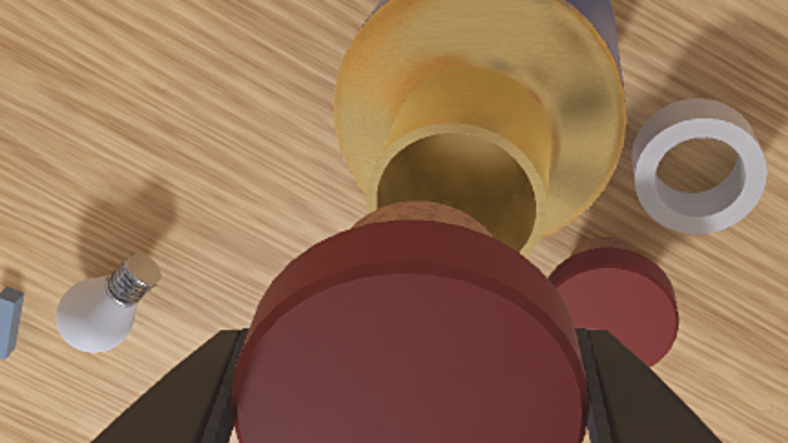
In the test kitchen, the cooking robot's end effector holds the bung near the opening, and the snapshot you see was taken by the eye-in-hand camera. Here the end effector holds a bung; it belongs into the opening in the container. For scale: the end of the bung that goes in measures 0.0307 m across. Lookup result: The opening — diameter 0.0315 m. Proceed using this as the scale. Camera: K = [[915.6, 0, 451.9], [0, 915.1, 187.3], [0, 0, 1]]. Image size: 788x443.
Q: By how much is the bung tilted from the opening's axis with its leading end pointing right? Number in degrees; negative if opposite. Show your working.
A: Leading end at [418, 280]
30 mm back along its center line: [410, 410]
If it were straight, that would be at [381, 411]
The difference has a component of 27.9 px right
At about 8.23 px/mm, that's 27.9 / 8.23 = 3.4 mm
Its tail end leans asin(3.4 / 30) = 7° that way, so its leading end points left
=> -7
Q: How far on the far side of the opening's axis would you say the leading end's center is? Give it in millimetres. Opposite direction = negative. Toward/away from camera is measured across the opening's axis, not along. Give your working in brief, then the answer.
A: Leading end at [418, 280], opening at [455, 207]
Gap along the axis ≈ 41.3 mm
Pushed straight in, it lands at [451, 165]
Its miss has a component of 39.5 px closer to the camera
Scale that way ≈ 4.61 px/mm
Offset = 39.5 / 4.61 = 8.6 mm
=> -8.6
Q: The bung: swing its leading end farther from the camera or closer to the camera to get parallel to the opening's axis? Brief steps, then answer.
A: Leading end at [418, 280]
30 mm back along its center line: [410, 410]
If it were straight, that would be at [381, 411]
The difference has a component of 7.8 px closer to the camera
At about 6.37 px/mm, that's 7.8 / 6.37 = 1.2 mm
Its tail end leans asin(1.2 / 30) = 2° that way, so its leading end points farther from the camera
=> Closer
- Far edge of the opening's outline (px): [437, 273]
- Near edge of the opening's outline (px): [475, 136]
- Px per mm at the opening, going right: 5.1
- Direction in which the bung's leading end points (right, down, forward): [0.00, -0.43, 0.90]
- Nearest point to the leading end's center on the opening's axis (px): [424, 330]
